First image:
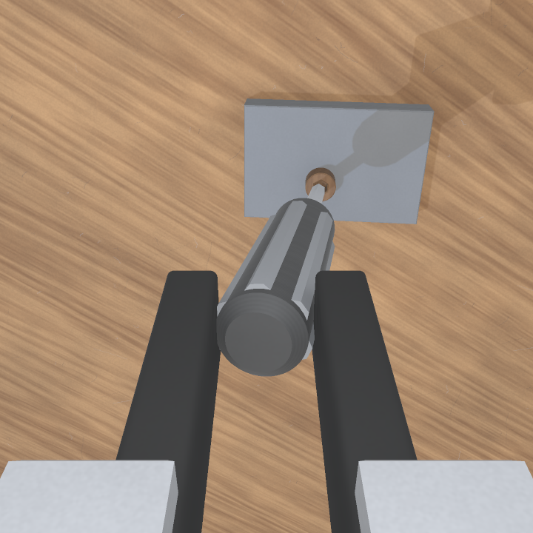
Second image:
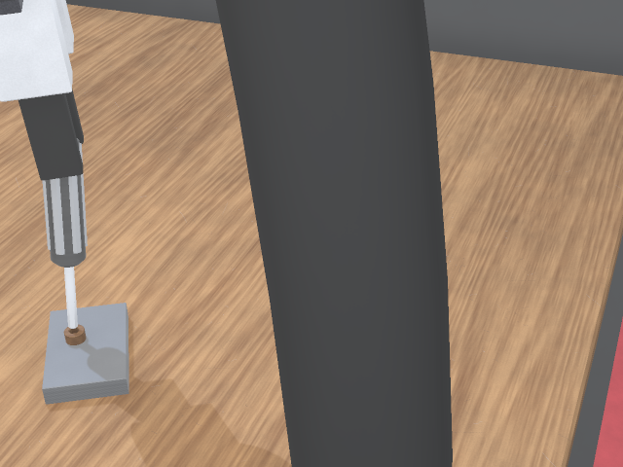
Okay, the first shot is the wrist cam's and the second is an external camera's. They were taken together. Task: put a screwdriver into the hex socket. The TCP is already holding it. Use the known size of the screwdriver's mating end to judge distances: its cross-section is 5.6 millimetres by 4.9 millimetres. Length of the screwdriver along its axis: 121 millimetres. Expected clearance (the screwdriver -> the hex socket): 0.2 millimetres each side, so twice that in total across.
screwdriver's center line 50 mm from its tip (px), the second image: (67, 252)
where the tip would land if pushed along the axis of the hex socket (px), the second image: (73, 329)

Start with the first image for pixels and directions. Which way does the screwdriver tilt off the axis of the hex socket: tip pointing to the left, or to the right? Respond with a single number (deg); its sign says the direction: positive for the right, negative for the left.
6.5

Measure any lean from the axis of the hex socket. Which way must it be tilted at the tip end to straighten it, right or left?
left
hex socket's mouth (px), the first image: (320, 187)
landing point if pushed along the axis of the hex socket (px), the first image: (318, 188)
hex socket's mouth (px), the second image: (74, 330)
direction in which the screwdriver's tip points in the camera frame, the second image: [-0.05, 0.90, 0.43]
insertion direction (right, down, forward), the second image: [0.02, 0.84, 0.55]

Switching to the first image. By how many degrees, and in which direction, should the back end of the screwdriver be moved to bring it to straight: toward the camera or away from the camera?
6.0°, away from the camera
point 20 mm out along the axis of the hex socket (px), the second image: (68, 303)
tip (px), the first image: (318, 190)
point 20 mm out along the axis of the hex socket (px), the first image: (321, 206)
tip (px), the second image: (73, 326)
